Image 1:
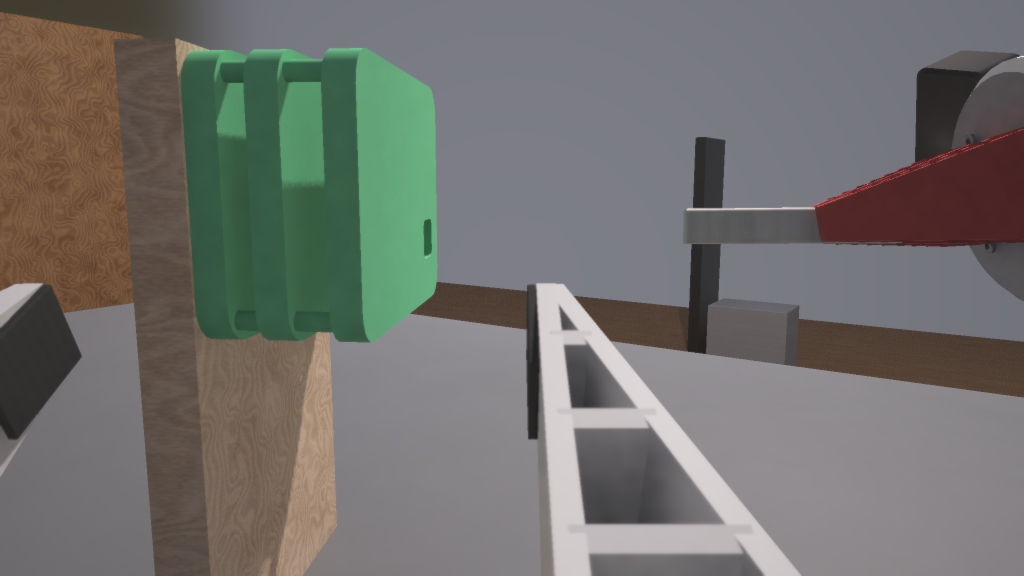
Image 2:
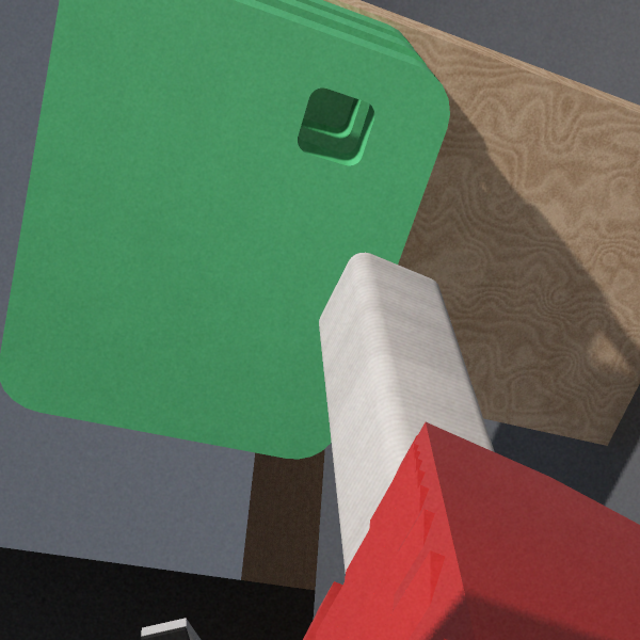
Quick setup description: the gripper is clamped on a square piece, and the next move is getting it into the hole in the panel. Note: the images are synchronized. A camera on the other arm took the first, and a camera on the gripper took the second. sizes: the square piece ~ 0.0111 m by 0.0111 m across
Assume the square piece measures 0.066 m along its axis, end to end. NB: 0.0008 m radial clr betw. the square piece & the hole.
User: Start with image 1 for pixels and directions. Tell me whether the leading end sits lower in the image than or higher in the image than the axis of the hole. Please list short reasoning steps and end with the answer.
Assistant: Leading end at (684, 226), hole at (427, 238)
Gap along the axis ≈ 84.8 mm
Pushed straight in, it lands at (429, 224)
Its miss has a component of 13.5 px up in the image
Scale that way ≈ 2.99 px/mm
Offset = 13.5 / 2.99 = 4.5 mm
Answer: Higher

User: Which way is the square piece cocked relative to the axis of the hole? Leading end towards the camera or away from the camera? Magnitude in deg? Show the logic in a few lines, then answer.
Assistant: Leading end at (684, 226)
30 mm back along its center line: (780, 226)
If it were straight, that would be at (779, 227)
The difference has a component of 1.3 px towards the camera
At about 0.87 px/mm, that's 1.3 / 0.87 = 1.5 mm
Its tail end leans asin(1.5 / 30) = 3° that way, so its leading end points away from the camera
Answer: 3° away

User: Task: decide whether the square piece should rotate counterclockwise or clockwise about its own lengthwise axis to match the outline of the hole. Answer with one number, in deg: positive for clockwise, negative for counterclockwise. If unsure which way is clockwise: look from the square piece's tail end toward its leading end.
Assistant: -7

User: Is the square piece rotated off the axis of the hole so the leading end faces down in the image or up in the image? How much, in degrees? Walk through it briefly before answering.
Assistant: Leading end at (684, 226)
30 mm back along its center line: (780, 226)
If it were straight, that would be at (779, 227)
The difference has a component of 1.3 px up in the image
At about 3.12 px/mm, that's 1.3 / 3.12 = 0.4 mm
Its tail end leans asin(0.4 / 30) = 1° that way, so its leading end points down in the image
Answer: 1° down

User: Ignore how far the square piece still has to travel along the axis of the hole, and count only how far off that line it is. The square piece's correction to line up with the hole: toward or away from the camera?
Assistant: Toward

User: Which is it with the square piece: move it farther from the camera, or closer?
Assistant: Move it closer to the camera, 2.2 mm.

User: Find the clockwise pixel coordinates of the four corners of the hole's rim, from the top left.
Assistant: (423, 220), (431, 218), (431, 255), (424, 259)

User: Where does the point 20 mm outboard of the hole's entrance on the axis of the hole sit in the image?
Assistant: (487, 238)

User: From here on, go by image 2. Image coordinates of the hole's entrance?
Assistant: (336, 127)

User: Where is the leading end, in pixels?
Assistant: (379, 307)

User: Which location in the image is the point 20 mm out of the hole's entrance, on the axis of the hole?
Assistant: (347, 160)

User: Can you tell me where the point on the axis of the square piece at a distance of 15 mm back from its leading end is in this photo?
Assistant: (395, 379)

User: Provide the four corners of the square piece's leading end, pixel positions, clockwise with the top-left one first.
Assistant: (355, 247), (445, 284), (401, 363), (313, 330)

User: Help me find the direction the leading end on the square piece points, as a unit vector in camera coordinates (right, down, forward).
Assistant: [-0.18, -0.56, 0.81]

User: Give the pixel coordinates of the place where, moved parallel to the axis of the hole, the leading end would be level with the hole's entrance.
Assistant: (317, 107)

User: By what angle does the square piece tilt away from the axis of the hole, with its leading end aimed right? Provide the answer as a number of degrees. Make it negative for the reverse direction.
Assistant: 2

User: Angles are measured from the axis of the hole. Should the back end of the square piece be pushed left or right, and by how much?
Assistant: Right, 2°
